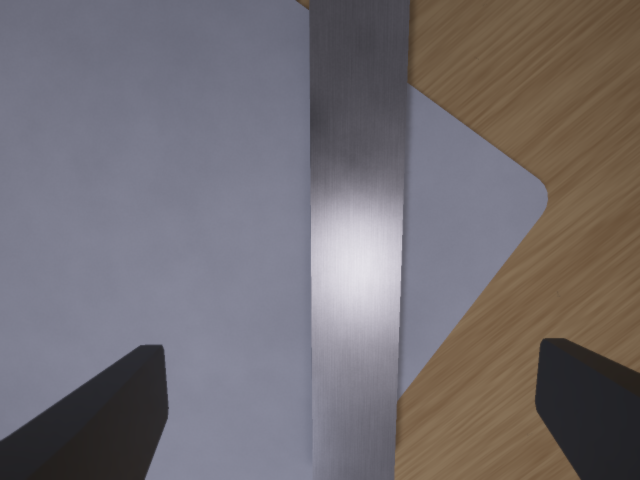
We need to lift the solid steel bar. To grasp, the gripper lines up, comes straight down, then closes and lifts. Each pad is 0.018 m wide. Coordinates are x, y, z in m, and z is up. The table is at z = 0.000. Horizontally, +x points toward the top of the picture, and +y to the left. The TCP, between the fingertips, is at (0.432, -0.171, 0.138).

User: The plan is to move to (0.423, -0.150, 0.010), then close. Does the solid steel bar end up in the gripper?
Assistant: No

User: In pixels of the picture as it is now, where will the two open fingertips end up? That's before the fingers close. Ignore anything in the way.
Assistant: (194, 267) and (373, 264)
